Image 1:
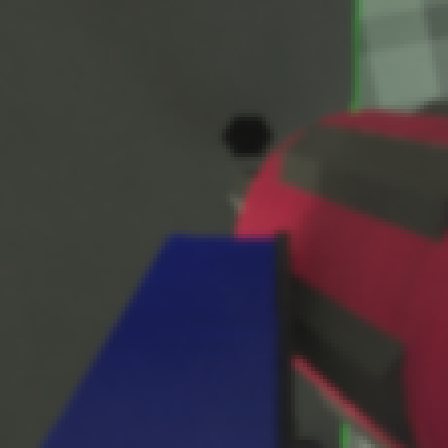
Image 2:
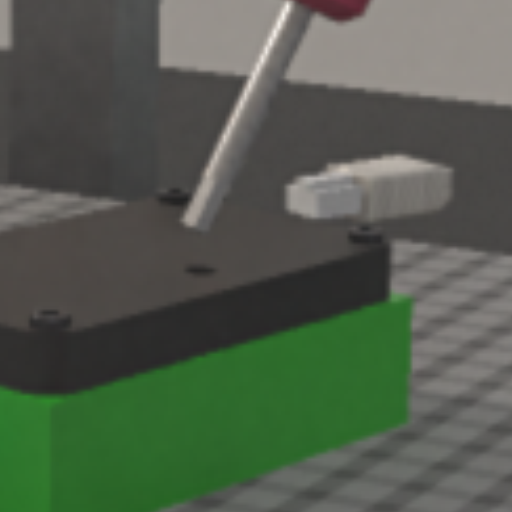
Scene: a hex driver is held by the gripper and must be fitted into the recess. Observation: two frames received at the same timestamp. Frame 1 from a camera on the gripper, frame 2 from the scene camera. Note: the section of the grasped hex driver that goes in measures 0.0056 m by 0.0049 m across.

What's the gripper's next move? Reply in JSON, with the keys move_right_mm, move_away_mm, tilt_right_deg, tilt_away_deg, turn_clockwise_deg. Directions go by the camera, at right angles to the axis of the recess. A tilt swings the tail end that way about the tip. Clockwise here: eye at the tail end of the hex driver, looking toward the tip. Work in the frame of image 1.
{"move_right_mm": -0.5, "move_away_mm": -2.7, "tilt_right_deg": -12, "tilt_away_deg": 23, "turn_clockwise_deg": 0}
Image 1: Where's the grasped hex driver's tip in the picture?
(251, 191)
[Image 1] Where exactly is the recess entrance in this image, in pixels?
(248, 137)
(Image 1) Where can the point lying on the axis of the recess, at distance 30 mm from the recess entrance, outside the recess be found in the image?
(244, 274)
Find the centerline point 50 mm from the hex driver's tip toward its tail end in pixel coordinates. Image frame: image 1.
(380, 250)
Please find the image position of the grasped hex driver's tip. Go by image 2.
(194, 229)
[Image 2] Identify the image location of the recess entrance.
(201, 270)
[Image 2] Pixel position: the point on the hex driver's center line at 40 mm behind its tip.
(290, 28)
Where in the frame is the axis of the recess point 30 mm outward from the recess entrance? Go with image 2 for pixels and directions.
(205, 107)
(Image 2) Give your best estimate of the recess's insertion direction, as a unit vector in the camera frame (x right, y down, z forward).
[-0.02, 0.99, 0.16]
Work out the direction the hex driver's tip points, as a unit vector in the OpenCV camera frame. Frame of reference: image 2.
[-0.43, 0.90, 0.00]
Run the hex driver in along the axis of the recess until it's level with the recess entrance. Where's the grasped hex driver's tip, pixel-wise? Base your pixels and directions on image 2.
(193, 273)
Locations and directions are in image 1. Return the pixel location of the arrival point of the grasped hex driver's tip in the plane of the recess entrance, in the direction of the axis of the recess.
(252, 158)
